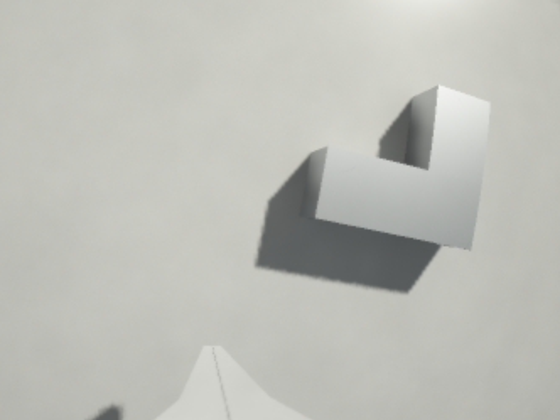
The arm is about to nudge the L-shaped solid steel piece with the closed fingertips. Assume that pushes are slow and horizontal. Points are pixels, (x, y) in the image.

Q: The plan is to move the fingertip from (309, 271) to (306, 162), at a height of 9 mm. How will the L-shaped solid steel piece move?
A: It slides, and turns clockwise by about 25° (seen from above).
